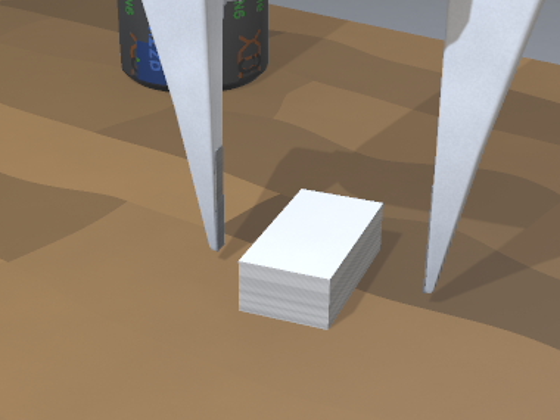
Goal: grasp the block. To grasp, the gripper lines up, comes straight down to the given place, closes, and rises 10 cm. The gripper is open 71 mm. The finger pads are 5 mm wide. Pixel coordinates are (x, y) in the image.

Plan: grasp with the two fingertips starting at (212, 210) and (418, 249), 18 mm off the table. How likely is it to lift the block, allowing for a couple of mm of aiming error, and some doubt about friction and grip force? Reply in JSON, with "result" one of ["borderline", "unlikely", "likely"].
{"result": "borderline"}
